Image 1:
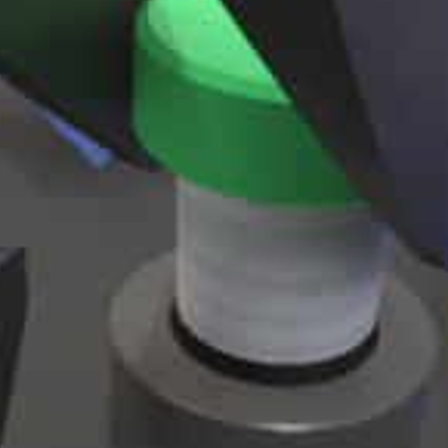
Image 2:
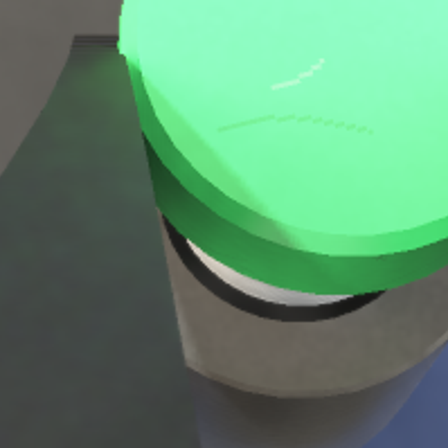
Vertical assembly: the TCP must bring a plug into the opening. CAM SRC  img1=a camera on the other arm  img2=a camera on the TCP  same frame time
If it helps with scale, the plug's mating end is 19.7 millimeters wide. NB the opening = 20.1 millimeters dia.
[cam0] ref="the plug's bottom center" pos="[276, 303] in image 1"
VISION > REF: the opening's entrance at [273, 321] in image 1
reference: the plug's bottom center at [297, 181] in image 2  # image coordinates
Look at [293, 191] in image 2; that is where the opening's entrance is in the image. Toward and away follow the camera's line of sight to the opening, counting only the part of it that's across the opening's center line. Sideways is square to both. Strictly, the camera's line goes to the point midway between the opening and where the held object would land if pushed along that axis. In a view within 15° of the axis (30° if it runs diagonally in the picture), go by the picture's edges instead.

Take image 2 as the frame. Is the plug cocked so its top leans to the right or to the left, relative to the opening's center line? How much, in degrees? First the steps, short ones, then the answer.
Bottom at [297, 181]
20 mm back along its center line: [329, 84]
If it were straight, that would be at [332, 85]
The difference has a component of 2.2 px to the left
At about 15.55 px/mm, that's 2.2 / 15.55 = 0.1 mm
Its top leans asin(0.1 / 20) = 0° that way
Answer: 0 degrees

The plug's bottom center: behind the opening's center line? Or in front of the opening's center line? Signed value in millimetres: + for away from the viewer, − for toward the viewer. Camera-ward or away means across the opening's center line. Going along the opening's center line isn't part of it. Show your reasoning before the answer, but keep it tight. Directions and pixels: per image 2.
Image 2: bottom at [297, 181], opening at [293, 191]
Image 1: bottom at [276, 303], opening at [273, 321]
Let g be the gap along the axis, d the offset away from image 2's camera, and s the offset to the right in image 2
s ≈ 0.0 mm
In image 2 it looks 0.7 mm out along the axis: 0.33 g + 0.94 d = 0.7
In image 1 it looks 1.7 mm out along the axis: 0.81 g + 0.41 d - 0.41 s = 1.7
Solving: g = 2.1 mm, d = 0.0 mm
Answer: 0.0

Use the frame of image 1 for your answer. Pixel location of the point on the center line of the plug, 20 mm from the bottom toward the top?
[294, 112]

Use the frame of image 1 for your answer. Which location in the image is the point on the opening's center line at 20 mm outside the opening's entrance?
[292, 134]

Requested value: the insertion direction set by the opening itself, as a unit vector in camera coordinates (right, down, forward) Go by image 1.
[-0.04, 0.82, 0.58]

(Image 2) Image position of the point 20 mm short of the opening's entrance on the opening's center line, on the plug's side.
[327, 97]

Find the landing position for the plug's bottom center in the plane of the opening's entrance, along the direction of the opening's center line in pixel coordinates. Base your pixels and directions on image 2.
[294, 190]

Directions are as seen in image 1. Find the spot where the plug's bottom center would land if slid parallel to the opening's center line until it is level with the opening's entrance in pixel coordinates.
[274, 321]
